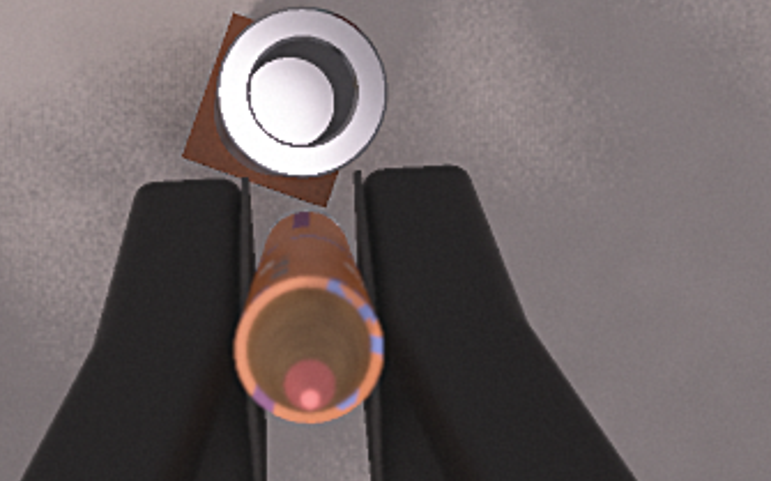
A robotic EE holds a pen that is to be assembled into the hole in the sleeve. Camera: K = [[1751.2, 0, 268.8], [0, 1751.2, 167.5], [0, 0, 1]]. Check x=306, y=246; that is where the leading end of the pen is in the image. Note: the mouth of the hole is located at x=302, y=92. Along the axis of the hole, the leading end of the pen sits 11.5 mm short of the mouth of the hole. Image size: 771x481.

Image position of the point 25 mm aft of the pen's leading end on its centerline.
x=307, y=266
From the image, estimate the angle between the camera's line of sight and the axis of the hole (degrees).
4.1°
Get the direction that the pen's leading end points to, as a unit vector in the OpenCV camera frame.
[0.02, -0.03, 1.00]
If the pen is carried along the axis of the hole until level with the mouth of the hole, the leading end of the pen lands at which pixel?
x=300, y=242
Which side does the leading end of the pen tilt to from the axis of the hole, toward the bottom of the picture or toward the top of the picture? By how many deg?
Up, 1.5°
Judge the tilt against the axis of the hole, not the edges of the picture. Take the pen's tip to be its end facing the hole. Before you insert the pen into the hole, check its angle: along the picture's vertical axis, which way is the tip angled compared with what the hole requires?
Up
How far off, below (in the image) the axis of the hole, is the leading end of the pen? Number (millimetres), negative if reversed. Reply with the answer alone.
16.4
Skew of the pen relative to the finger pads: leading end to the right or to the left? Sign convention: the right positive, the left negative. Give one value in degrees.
0.0
